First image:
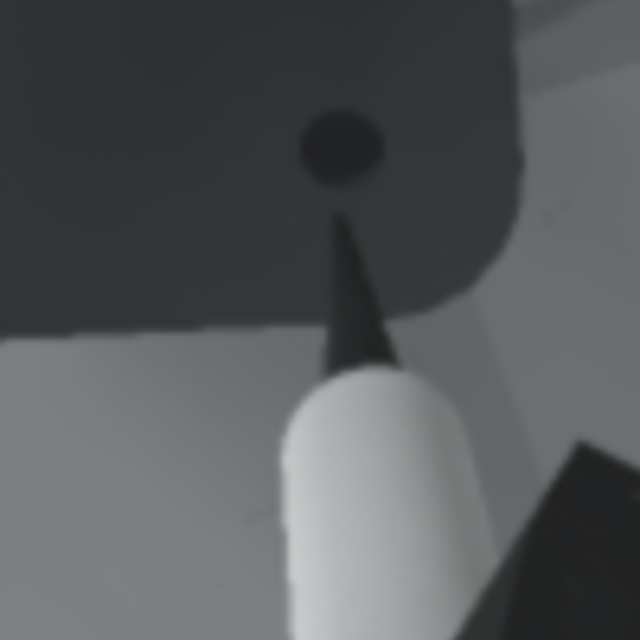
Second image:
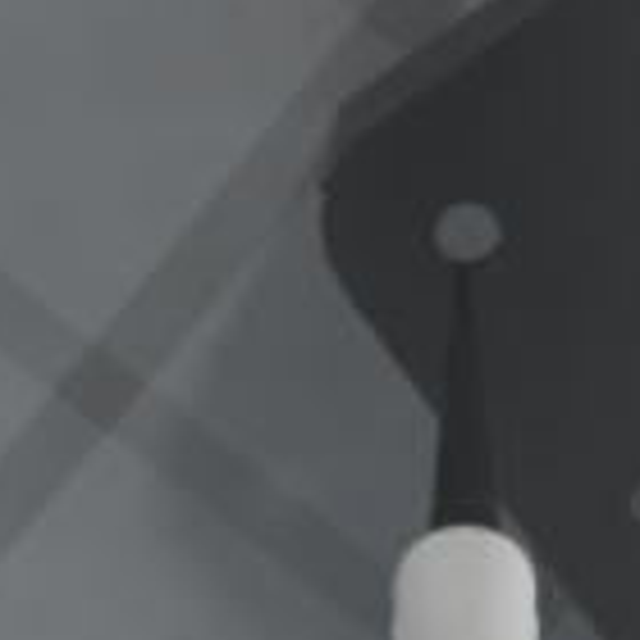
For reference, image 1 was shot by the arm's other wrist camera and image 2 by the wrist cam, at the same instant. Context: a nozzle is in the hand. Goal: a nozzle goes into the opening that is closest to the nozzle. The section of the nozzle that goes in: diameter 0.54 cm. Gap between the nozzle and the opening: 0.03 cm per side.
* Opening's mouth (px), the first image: (342, 150)
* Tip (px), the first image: (338, 220)
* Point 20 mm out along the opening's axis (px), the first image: (321, 272)
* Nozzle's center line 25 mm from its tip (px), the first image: (355, 327)
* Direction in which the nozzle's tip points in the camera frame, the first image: [-0.07, -0.17, 0.98]
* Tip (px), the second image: (462, 267)
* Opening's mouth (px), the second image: (467, 235)
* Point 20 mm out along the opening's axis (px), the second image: (470, 292)
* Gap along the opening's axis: 11.5 mm
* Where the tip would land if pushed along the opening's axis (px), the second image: (461, 236)
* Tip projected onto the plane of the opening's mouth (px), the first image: (350, 152)
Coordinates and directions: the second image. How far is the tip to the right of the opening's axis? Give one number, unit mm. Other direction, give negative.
-0.6
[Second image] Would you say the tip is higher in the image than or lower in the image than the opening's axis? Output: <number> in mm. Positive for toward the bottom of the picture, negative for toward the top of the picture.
0.1
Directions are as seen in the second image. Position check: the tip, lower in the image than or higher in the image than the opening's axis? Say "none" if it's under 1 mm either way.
none
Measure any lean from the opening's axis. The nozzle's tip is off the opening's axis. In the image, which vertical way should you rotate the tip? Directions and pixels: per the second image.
Down
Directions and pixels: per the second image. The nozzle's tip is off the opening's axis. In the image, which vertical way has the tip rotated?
Up
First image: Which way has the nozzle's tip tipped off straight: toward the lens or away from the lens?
Away from the lens, by 11°.
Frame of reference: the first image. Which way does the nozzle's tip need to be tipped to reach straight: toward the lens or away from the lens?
Toward the lens, by 11°.
